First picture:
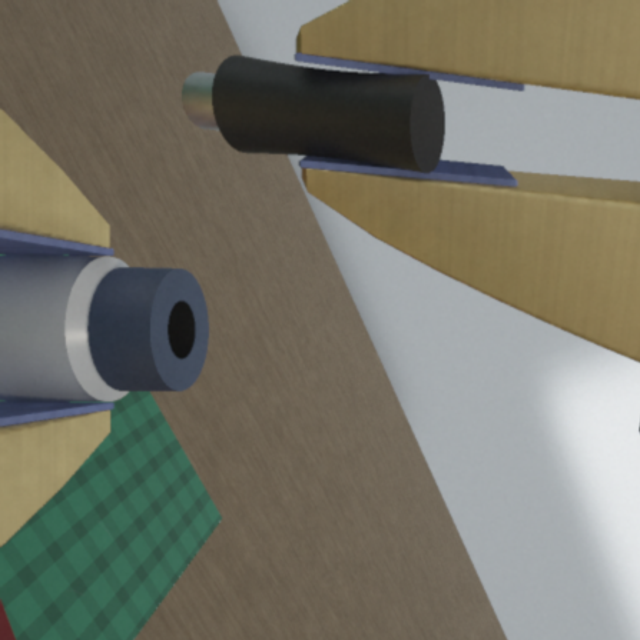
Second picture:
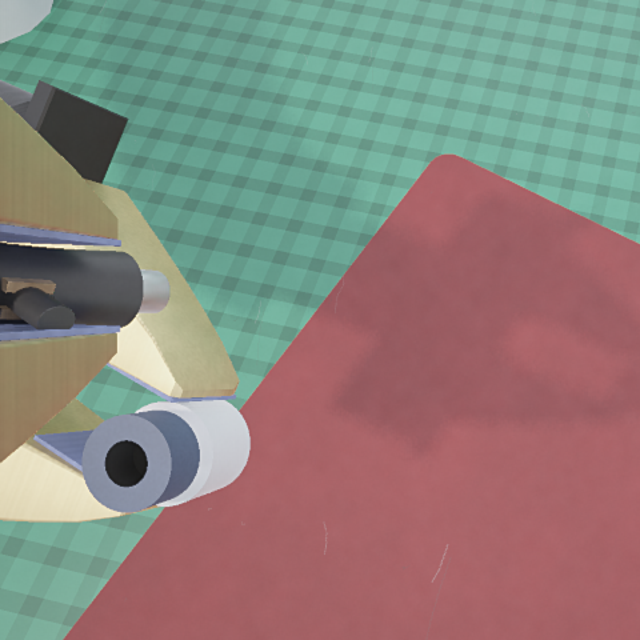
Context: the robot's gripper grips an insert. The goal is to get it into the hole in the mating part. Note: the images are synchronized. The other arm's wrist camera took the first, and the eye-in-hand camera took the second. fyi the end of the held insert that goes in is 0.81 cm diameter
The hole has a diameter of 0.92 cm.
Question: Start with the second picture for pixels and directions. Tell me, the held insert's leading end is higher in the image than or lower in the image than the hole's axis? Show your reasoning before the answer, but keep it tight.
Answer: Tip at (156, 292), hole at (126, 463)
Gap along the axis ≈ 4.4 mm
Pushed straight in, it lands at (173, 293)
Its miss has a component of 165.1 px up in the image
Scale that way ≈ 5.11 px/mm
Offset = 165.1 / 5.11 = 32.3 mm
Answer: higher
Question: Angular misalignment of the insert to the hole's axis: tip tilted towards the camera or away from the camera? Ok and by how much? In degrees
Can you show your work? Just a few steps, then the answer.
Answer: If it were straight, the insert would be seen about 40° from end-on
It's seen about 56° from end-on
Its back end leans 56 - 40 = 16° away from the camera, so its tip points towards the camera
Answer: 16° towards
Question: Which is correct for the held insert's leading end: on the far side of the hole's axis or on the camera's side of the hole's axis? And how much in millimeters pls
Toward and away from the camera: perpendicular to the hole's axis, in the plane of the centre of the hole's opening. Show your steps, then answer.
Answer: The second picture: tip at (156, 292), hole at (126, 463)
The first picture: tip at (200, 100), hole at (182, 329)
Let g be the gap along the axis, d the offset away from the second picture's camera, and s the offset downward in the second picture
s ≈ -32.3 mm
In the second picture it looks -9.8 mm out along the axis: 0.68 g + 0.72 d + 0.12 s = -9.8
In the first picture it looks 2.3 mm out along the axis: 0.92 g - 0.35 d + 0.19 s = 2.3
Solving: g = 4.4 mm, d = -12.4 mm
Answer: 12.4 mm to the camera's side
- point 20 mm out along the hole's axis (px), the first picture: (318, 331)
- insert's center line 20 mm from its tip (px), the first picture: (328, 114)
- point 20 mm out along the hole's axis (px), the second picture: (23, 490)
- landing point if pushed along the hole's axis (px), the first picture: (168, 98)
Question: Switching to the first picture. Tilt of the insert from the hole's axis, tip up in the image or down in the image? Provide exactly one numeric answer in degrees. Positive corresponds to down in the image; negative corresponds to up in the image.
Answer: -4
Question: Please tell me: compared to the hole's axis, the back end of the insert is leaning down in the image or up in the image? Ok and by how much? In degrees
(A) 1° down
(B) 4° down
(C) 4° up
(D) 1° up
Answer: B
